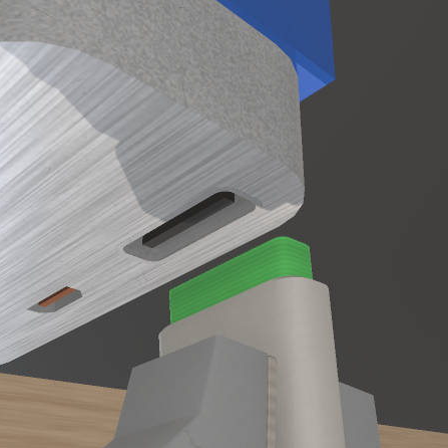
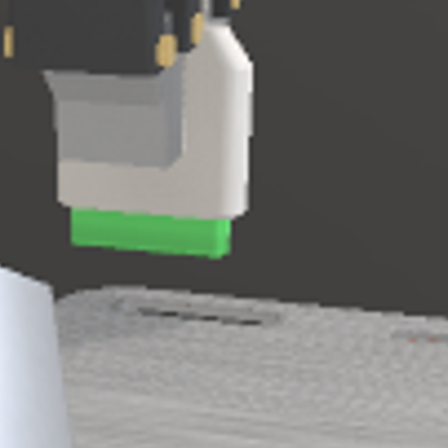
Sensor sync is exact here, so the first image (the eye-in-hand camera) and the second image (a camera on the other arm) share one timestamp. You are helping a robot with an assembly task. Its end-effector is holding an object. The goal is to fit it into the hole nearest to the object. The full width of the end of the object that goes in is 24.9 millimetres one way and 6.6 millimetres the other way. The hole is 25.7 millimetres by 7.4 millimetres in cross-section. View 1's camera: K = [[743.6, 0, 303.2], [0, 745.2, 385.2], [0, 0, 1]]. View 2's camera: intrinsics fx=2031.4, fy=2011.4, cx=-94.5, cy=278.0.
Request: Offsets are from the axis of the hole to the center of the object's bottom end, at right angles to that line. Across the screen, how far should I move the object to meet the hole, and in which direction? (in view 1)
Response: 7.3 mm to the left
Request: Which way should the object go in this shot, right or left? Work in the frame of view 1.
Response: It should go left.
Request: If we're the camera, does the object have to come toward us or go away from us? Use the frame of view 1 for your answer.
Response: away from us
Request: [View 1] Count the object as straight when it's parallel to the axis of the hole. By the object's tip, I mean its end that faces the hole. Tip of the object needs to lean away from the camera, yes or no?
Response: Yes
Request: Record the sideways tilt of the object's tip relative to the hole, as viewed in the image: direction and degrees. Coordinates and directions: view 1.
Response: Left, 2°
